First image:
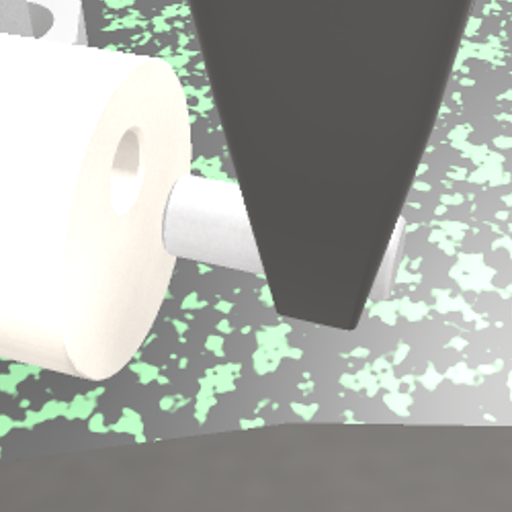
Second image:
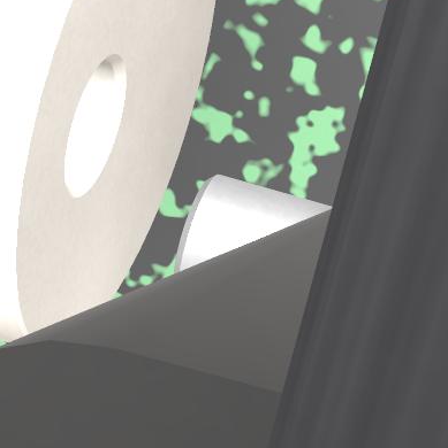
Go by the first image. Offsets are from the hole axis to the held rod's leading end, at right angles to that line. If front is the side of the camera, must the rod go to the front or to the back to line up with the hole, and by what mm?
To the back, 7.0 mm.
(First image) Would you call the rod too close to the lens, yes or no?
Yes
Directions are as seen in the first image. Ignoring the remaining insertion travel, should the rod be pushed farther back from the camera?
Yes.
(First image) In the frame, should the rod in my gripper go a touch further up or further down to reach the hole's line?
up
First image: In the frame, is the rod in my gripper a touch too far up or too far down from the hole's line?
down
